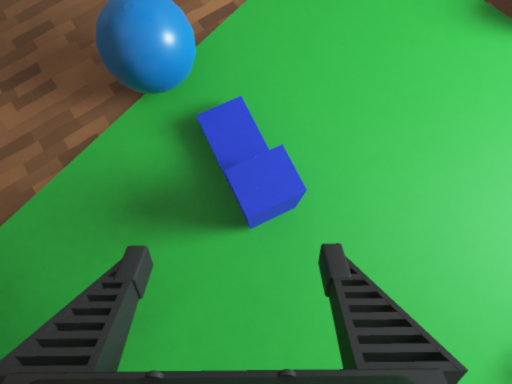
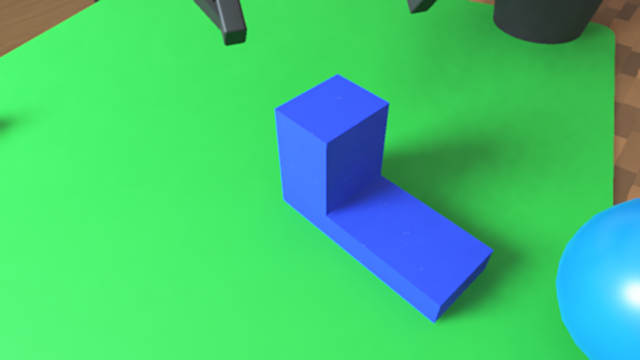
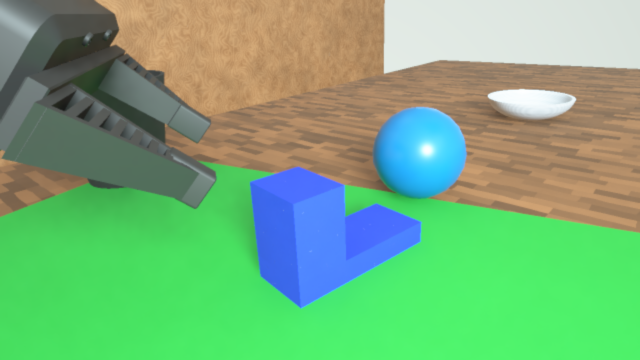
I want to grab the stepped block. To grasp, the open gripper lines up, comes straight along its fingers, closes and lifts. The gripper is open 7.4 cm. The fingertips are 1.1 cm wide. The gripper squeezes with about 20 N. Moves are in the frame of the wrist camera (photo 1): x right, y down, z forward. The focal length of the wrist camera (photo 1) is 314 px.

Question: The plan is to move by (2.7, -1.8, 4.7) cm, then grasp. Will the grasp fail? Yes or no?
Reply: Yes

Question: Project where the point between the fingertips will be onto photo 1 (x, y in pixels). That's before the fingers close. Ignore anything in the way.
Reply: (286, 208)
